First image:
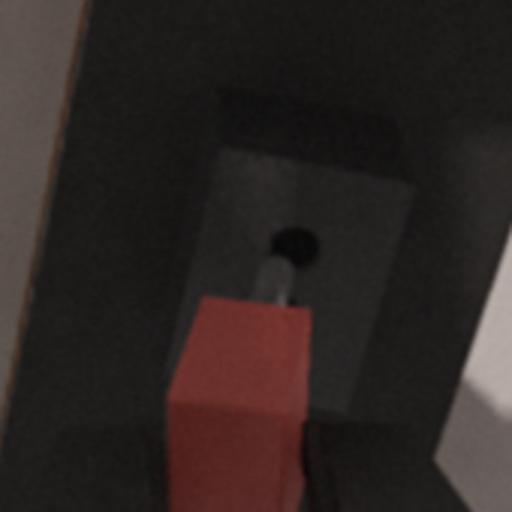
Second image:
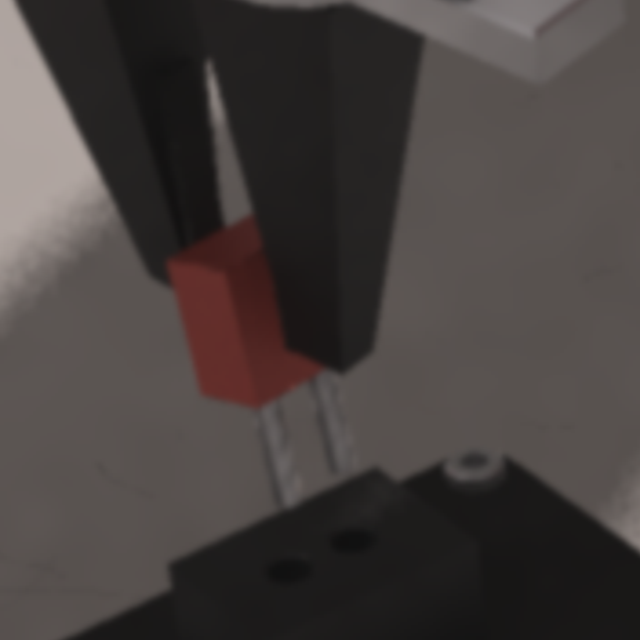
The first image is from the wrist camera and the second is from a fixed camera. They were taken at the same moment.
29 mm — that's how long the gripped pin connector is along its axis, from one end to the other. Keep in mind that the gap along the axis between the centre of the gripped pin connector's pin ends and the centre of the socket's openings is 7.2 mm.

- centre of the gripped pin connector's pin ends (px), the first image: x=275, y=309
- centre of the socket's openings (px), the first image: x=285, y=284
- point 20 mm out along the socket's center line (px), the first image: x=300, y=408
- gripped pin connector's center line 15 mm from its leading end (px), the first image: x=251, y=398
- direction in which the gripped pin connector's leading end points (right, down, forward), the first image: [0.26, -0.34, 0.90]
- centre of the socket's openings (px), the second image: x=321, y=552
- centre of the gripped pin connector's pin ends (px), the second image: x=316, y=484
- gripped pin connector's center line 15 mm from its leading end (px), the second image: x=285, y=356
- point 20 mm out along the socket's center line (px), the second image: x=300, y=395
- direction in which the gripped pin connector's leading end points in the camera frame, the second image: [0.23, 0.89, 0.40]
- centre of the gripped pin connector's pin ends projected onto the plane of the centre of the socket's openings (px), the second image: x=323, y=540
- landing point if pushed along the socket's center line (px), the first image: x=271, y=269
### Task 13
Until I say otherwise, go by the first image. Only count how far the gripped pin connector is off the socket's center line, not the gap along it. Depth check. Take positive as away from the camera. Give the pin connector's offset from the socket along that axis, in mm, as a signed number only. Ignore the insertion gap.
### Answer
-2
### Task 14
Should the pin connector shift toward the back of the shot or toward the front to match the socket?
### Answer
Toward the back
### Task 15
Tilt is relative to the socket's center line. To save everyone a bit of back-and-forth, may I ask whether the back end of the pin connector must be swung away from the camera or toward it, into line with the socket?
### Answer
Away
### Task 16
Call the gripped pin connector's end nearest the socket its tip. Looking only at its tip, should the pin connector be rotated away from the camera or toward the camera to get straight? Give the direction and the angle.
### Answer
Toward the camera, 4°
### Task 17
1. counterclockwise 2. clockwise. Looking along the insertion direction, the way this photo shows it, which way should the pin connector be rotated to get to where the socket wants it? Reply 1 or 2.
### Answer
2
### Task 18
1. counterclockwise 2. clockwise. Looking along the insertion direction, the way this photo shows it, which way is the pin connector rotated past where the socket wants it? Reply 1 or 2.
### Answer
1
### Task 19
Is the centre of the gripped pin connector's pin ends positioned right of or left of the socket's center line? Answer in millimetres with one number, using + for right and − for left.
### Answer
-1
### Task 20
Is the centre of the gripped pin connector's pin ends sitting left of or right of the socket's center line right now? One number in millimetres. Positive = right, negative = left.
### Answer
-1
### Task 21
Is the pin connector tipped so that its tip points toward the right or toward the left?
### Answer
Its tip points toward the right.
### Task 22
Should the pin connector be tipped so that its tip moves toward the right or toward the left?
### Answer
Its tip should move toward the left.
